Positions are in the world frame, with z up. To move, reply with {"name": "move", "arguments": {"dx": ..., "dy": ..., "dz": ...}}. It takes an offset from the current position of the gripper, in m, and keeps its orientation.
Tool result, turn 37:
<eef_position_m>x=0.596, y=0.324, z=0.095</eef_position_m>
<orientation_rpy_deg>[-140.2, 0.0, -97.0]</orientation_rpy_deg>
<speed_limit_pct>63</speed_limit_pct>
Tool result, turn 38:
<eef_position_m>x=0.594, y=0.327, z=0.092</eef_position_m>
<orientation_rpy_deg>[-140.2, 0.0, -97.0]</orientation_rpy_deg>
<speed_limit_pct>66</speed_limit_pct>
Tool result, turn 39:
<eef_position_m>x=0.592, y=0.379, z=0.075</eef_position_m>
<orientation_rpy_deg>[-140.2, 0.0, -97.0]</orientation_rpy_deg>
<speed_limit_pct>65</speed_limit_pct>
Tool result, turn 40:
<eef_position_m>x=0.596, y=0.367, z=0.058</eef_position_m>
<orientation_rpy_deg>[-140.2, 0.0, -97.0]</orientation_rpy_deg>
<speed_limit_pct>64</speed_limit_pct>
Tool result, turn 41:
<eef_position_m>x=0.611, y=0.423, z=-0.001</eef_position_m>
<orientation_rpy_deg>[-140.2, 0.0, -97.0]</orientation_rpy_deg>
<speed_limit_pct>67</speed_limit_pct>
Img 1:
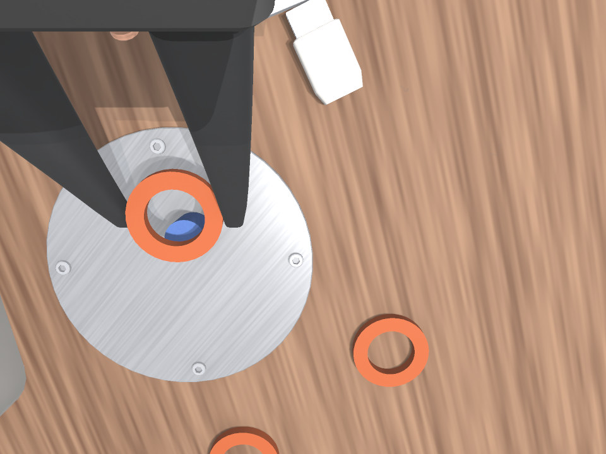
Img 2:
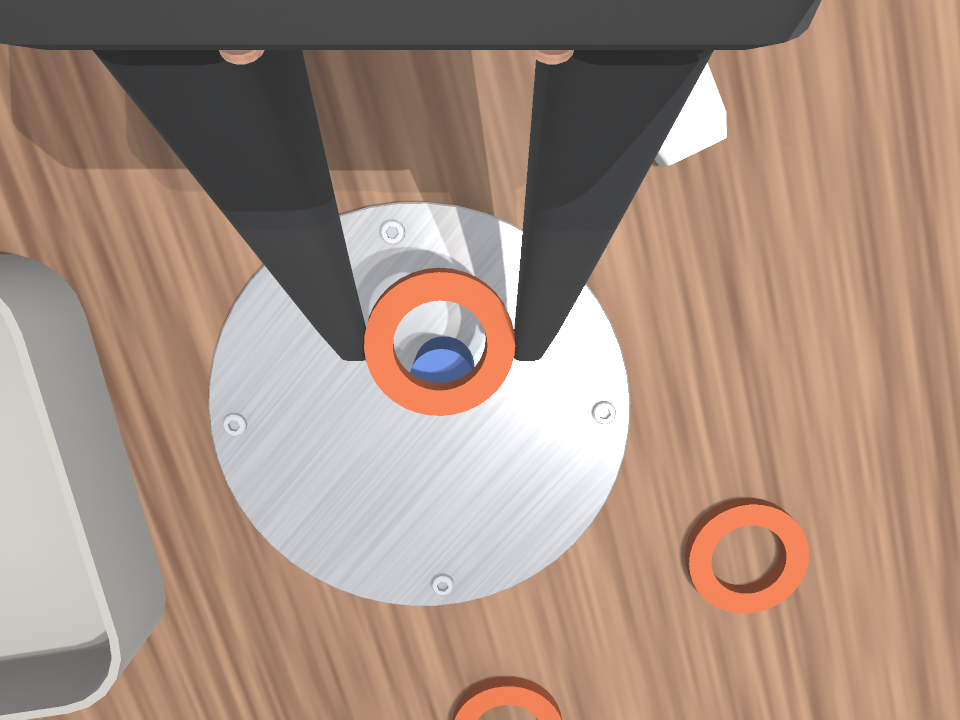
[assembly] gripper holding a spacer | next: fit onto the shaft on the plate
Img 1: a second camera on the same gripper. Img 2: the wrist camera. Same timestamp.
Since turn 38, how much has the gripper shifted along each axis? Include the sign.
x=0.017, y=0.096, z=-0.093
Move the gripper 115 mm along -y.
{"name": "move", "arguments": {"dx": 0.000, "dy": -0.115, "dz": 0.000}}
